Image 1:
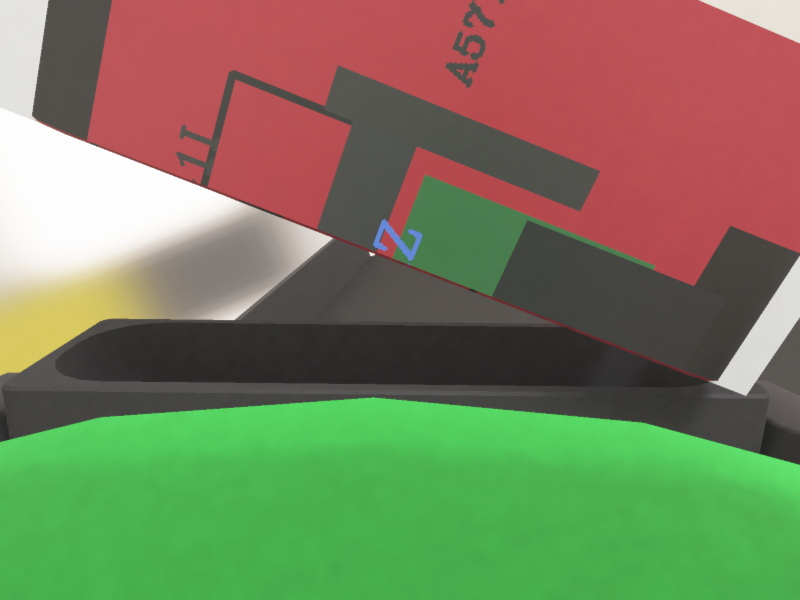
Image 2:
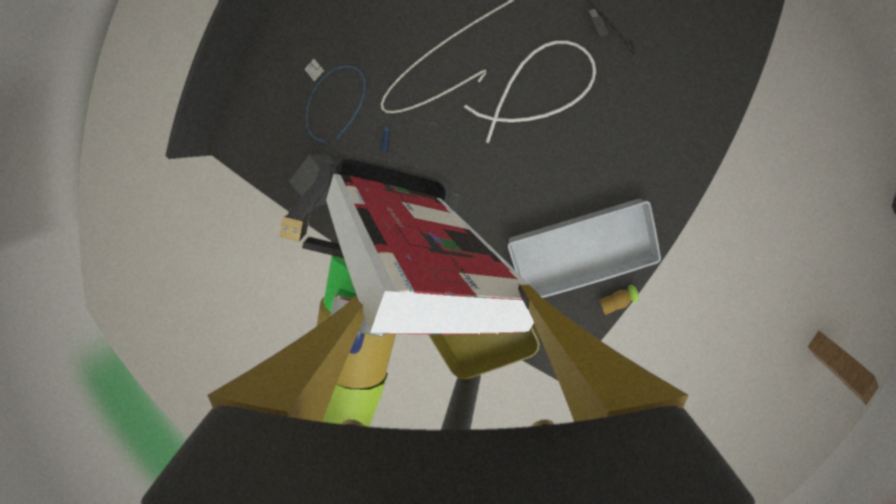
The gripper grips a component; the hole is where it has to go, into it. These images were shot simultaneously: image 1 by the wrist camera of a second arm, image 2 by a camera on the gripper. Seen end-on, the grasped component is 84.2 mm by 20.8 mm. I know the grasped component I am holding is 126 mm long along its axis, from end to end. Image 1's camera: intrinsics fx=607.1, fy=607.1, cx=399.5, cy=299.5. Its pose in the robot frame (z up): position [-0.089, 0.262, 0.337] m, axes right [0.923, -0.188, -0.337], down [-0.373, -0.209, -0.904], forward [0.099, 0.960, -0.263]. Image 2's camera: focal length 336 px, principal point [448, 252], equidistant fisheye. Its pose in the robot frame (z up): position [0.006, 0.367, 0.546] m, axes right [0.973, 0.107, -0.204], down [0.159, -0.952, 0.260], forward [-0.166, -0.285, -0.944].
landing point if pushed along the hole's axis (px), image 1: [391, 372]
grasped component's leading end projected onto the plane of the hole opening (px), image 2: [388, 194]
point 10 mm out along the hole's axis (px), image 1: [390, 279]
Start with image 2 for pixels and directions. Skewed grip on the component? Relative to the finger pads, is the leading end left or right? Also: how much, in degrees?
left, 25 degrees
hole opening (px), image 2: [390, 184]
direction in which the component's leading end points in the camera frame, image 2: [-0.42, -0.51, 0.75]
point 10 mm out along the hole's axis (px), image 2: [389, 186]
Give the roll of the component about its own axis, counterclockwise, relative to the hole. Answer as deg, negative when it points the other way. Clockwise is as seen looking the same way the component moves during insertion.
-4
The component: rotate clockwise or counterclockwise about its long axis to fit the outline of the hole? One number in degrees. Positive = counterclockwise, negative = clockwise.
4
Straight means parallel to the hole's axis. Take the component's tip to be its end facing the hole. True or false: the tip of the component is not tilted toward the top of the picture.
False
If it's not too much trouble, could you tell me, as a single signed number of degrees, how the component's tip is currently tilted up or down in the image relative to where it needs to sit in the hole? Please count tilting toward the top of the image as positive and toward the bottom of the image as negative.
+12°
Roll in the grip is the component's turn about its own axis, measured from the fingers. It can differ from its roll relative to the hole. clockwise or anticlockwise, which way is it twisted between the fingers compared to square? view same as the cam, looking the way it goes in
clockwise
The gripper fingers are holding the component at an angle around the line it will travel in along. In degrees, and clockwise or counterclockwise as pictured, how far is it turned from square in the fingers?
24 degrees, clockwise
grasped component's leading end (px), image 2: [387, 199]
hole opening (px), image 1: [389, 350]
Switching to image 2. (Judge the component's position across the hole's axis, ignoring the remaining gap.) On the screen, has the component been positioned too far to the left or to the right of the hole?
It has been positioned too far to the left.
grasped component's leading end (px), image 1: [393, 233]
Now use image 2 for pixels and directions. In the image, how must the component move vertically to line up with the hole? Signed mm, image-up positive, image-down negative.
+7.5 mm
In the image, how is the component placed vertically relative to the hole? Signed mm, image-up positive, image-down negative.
-7.5 mm
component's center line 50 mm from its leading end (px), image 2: [410, 231]
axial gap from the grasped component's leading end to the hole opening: 17.4 mm
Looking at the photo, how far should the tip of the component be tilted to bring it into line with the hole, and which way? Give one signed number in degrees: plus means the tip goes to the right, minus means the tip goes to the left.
17°
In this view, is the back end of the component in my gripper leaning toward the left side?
No
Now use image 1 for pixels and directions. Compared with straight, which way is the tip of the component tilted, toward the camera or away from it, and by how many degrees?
Away from the camera, 7°
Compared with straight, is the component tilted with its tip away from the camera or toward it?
It's tilted with its tip away from the camera.
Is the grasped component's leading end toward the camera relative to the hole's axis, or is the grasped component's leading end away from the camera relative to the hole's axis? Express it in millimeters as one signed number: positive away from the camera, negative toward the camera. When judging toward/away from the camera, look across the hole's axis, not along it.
-7.7
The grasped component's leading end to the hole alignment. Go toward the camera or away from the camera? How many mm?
away, 7.7 mm
